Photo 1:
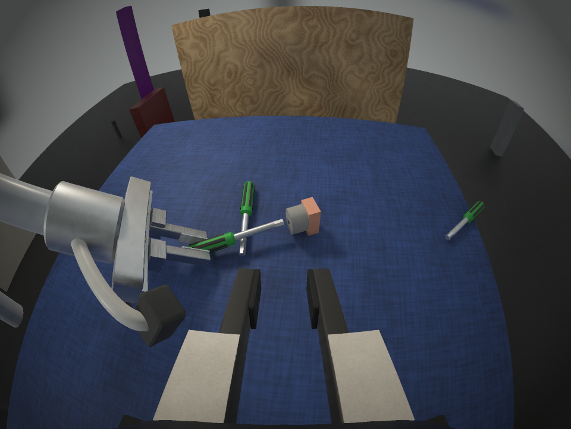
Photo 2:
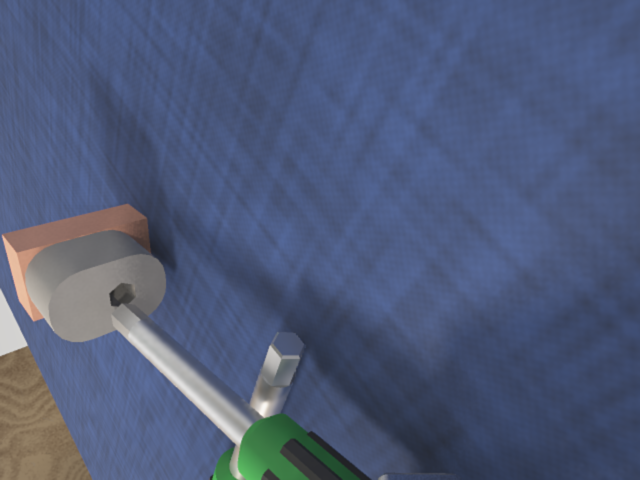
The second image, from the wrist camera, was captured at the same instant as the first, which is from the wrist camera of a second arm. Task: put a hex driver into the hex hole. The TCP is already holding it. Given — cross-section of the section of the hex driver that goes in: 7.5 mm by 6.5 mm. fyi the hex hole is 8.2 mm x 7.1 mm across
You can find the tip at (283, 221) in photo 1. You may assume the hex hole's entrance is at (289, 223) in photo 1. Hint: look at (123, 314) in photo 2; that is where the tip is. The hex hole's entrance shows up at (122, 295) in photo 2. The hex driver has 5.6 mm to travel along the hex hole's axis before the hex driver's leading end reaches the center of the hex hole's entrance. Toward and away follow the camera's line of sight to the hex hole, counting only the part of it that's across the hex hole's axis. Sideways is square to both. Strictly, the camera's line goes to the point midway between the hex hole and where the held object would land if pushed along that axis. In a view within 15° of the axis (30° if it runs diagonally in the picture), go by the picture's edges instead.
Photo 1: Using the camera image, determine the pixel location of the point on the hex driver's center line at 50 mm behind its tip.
(239, 236)
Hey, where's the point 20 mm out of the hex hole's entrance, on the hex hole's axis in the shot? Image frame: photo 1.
(271, 228)
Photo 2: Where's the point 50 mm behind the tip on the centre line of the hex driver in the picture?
(241, 422)
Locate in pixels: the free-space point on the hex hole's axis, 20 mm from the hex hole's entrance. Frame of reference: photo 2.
(158, 331)
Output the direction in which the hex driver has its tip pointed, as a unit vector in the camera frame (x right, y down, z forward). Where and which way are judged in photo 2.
[-0.72, -0.37, 0.59]
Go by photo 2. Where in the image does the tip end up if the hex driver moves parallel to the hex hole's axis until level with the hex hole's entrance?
(114, 304)
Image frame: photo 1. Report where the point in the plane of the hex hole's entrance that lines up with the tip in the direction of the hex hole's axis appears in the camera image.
(288, 220)
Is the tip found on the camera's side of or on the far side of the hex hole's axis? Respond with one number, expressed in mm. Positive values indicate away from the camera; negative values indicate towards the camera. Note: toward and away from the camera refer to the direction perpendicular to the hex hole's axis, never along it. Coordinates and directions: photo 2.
0.5
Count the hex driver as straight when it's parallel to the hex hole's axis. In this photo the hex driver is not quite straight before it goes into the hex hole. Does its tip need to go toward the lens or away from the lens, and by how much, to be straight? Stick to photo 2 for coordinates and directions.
Away from the lens, 2°
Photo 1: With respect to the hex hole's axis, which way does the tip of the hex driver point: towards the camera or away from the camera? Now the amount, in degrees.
Towards, 3°
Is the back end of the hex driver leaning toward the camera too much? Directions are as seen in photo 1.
No
